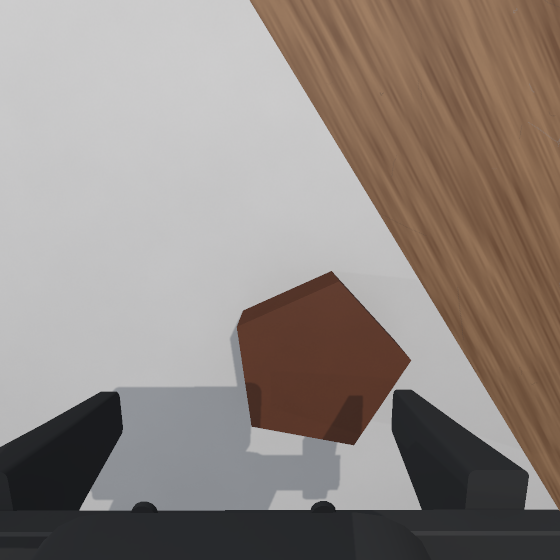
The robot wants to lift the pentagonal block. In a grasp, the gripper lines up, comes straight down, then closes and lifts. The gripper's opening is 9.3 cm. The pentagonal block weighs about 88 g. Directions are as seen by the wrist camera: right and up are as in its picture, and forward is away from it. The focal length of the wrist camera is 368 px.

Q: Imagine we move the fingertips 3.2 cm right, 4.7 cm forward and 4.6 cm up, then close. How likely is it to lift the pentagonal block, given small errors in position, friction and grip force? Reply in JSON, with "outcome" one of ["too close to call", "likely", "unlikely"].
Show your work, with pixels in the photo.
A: Open fingertips: (232, 277) and (430, 275)
Their height above the table: 0.5 cm
Way in: clear.
The fingers overlap it by 2.0 cm from their tips.
They only catch its edge, so the first finger pushes it aside.
Answer: {"outcome": "unlikely"}

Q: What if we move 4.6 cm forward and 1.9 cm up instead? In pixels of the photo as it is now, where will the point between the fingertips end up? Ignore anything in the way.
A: (262, 335)

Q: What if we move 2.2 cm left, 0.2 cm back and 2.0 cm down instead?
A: (192, 472)

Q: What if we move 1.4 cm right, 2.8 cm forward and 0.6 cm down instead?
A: (295, 402)
